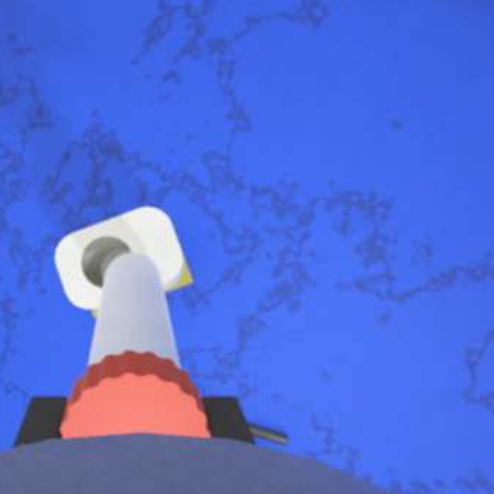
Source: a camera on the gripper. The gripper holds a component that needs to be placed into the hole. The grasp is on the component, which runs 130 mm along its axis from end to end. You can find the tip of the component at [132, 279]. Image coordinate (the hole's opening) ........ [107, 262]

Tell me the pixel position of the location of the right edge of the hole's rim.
[133, 262]

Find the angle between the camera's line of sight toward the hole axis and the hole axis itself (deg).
10°

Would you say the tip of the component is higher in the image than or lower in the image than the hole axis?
lower

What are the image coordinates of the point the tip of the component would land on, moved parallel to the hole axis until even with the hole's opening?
[135, 281]

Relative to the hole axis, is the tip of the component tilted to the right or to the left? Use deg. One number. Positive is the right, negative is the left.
-6

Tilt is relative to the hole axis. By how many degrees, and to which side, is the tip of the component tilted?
6° to the left

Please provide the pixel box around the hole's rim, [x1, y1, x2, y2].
[80, 235, 133, 288]

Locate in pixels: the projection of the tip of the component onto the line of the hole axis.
[102, 259]

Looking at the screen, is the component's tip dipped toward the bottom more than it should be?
No

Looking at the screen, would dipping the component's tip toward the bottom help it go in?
Yes

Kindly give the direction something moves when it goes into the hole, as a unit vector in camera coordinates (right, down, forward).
[0.11, 0.07, 0.99]
